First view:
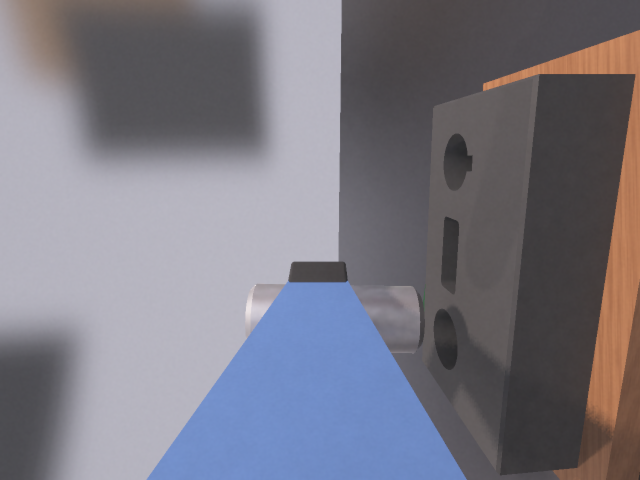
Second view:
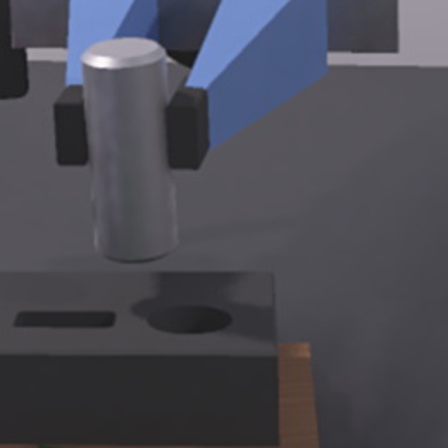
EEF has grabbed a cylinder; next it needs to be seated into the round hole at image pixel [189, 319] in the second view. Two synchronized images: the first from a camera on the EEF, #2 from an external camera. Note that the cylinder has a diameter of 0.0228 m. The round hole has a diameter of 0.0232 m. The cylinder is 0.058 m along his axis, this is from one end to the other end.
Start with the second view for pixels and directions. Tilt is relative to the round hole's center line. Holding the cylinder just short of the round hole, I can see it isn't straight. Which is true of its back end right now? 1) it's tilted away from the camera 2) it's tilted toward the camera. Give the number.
2
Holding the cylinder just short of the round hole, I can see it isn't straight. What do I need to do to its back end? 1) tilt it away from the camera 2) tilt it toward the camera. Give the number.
1
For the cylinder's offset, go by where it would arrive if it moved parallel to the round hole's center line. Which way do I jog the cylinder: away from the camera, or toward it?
toward
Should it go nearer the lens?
Yes
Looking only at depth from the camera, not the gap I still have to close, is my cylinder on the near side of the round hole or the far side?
It's on the far side.
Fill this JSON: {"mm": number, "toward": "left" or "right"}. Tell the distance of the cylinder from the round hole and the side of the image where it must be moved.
{"mm": 13.8, "toward": "right"}
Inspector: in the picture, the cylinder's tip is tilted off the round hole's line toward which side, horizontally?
Right
